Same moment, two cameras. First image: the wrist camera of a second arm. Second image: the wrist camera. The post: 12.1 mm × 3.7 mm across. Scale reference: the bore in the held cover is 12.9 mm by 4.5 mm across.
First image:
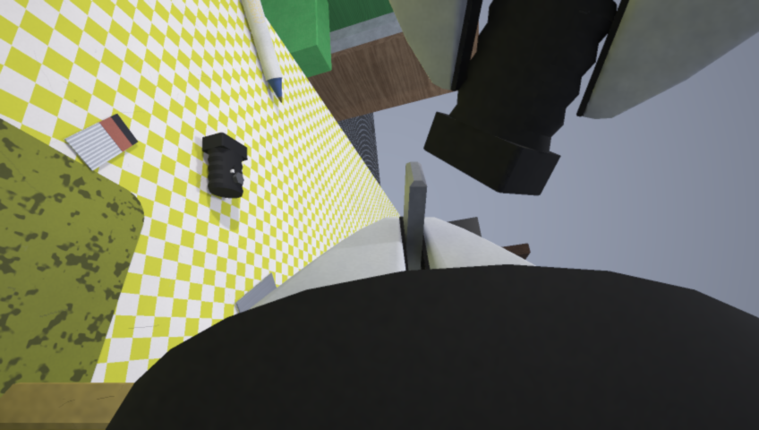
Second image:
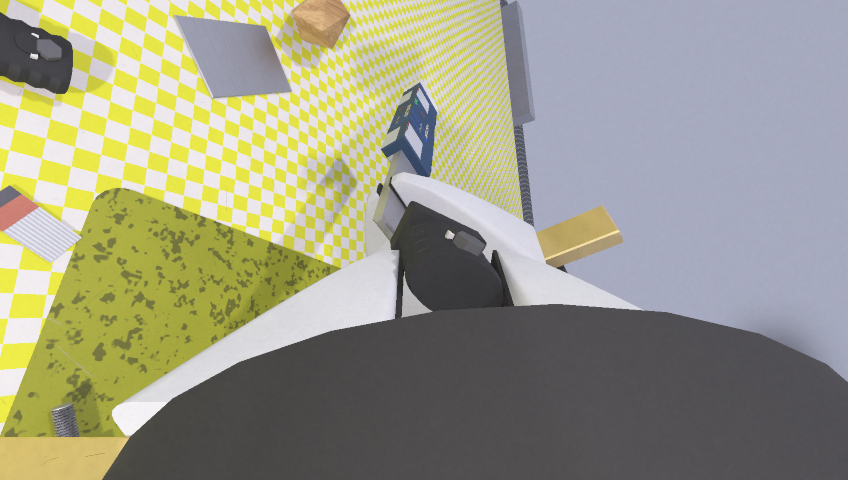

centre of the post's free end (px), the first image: x=415, y=170
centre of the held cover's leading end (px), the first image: x=477, y=171
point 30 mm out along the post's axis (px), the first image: x=425, y=14
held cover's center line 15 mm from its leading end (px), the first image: x=510, y=97
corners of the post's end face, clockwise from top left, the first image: x=410, y=161, x=417, y=161, x=422, y=180, x=413, y=180
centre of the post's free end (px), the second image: x=389, y=233
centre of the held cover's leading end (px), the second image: x=434, y=237
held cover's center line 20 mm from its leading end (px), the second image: x=447, y=266
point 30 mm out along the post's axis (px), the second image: x=371, y=308
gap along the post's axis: 3 mm
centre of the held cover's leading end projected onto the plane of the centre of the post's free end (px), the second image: x=435, y=232
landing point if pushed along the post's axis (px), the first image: x=475, y=182
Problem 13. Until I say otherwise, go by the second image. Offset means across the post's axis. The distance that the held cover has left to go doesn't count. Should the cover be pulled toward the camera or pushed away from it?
pushed
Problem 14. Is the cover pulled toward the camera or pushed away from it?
pulled
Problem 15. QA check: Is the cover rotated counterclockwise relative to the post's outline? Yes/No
Yes
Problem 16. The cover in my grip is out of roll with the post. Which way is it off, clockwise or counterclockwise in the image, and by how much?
Counterclockwise, by 31°.
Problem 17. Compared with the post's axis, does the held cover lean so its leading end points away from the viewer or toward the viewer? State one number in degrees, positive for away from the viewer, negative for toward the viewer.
+16
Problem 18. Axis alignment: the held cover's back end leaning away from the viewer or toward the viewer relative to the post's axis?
toward
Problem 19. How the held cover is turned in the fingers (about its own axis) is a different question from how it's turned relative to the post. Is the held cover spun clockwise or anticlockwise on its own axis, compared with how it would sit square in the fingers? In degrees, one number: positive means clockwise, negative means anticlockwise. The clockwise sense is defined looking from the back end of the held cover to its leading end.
+26
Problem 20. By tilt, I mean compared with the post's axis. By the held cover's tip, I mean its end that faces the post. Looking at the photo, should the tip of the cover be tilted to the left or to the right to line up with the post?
To the right.
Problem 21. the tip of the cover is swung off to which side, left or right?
left
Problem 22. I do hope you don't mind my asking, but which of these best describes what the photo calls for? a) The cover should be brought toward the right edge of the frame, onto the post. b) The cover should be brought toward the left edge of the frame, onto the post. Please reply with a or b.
b
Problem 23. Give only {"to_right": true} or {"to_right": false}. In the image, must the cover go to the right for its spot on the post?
{"to_right": false}
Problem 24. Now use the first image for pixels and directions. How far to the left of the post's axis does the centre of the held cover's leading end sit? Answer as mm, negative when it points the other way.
-13
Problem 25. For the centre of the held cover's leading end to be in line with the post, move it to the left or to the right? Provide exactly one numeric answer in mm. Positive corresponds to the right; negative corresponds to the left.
-13
